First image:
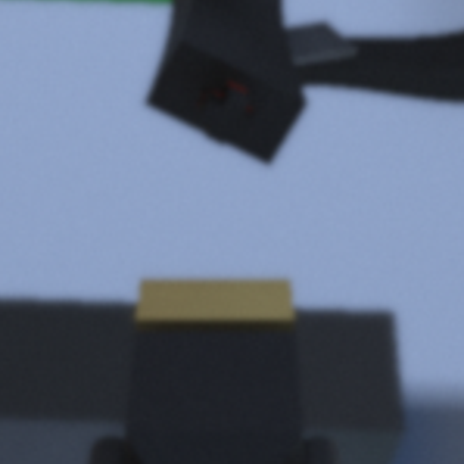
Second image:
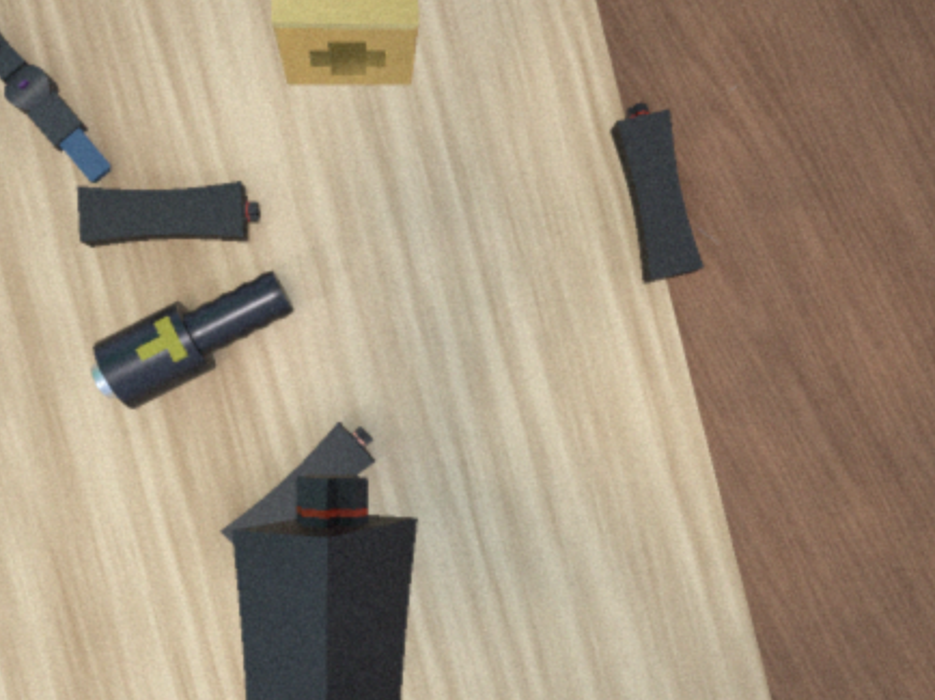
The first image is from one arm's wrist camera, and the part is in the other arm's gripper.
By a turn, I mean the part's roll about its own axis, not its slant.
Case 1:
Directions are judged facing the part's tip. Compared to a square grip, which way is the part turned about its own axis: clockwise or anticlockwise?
Clockwise

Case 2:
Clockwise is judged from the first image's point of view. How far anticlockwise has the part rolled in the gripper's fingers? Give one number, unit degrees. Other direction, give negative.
-28

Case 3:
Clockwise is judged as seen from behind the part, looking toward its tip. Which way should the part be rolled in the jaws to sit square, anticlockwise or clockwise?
Clockwise

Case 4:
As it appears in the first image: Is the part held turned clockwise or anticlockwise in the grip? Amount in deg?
Clockwise, 28°
